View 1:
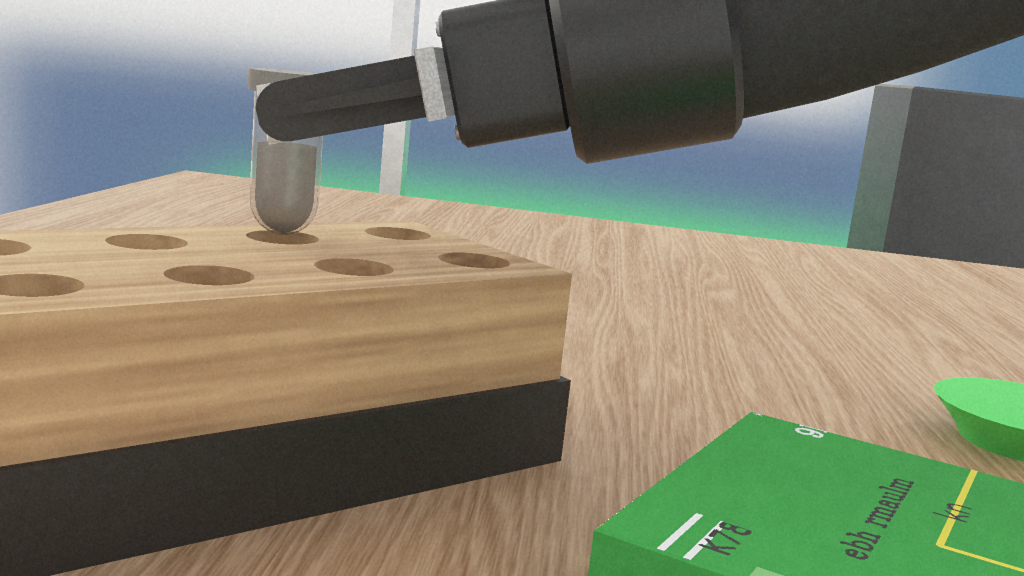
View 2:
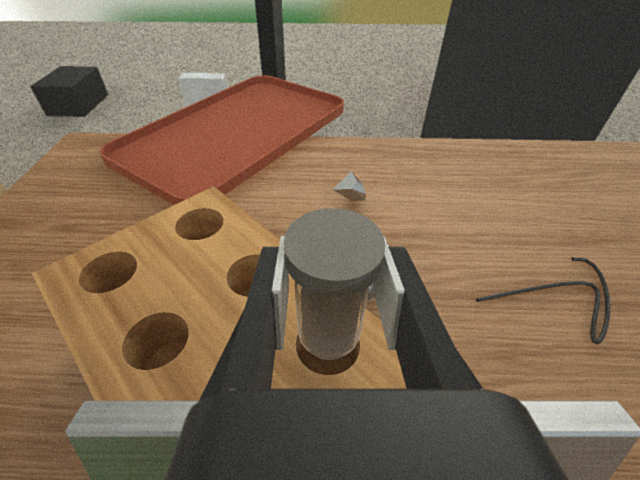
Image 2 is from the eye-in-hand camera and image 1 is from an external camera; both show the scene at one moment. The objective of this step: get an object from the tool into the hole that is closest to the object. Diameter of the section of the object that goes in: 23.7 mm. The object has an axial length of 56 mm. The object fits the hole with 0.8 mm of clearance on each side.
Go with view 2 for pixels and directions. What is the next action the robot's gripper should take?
It's lined up and straight, so guide it straight in.
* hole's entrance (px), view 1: (282, 237)
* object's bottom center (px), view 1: (282, 233)
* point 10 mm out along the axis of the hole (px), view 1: (284, 209)
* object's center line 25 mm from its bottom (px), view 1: (286, 162)
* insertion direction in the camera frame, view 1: [-0.10, 0.97, 0.22]
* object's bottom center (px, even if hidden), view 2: (328, 341)
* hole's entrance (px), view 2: (327, 343)
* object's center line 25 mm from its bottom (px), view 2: (330, 304)
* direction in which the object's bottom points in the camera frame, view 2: [0.00, 0.71, 0.70]
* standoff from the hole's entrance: 1.2 mm
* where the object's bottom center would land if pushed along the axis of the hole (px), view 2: (328, 343)
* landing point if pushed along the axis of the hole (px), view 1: (282, 237)
